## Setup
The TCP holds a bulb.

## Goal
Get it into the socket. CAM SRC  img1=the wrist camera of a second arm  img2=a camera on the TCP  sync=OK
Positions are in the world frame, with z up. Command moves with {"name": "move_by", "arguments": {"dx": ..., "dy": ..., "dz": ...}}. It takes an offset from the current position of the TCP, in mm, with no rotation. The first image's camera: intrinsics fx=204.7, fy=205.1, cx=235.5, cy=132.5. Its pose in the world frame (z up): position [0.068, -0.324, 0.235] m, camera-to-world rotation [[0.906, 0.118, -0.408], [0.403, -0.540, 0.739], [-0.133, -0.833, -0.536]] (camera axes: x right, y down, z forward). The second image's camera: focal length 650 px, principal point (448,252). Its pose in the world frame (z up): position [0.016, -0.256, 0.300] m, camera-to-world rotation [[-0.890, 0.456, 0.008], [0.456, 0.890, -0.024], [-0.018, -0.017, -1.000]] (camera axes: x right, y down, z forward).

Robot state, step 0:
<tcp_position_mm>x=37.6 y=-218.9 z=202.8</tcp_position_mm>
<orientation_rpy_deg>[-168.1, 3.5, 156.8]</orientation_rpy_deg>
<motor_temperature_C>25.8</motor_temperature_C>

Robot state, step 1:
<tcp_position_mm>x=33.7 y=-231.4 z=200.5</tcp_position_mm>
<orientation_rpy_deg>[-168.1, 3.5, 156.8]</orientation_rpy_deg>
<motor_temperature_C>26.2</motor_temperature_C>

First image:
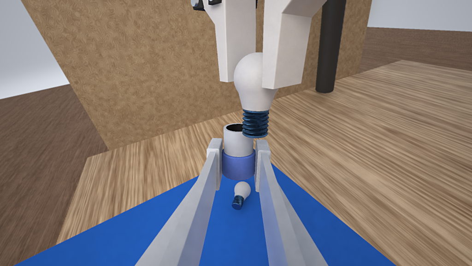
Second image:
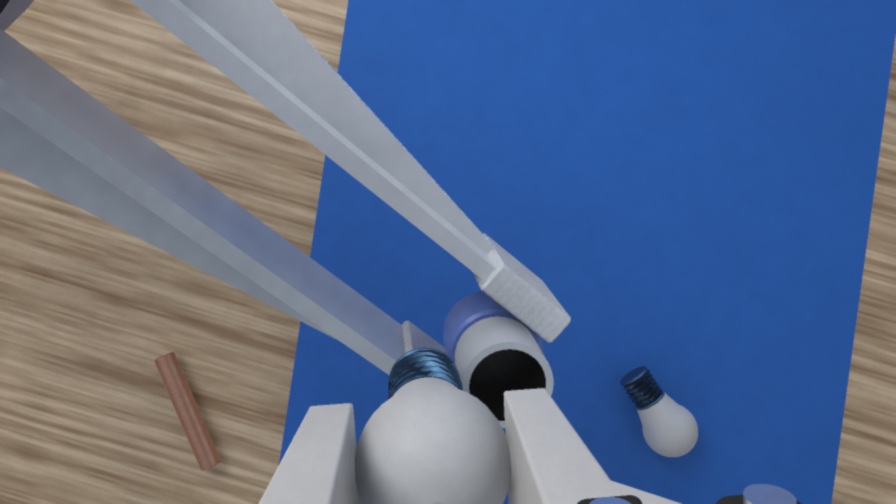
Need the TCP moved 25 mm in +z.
{"name": "move_by", "arguments": {"dx": 0.0, "dy": 0.0, "dz": 25.0}}
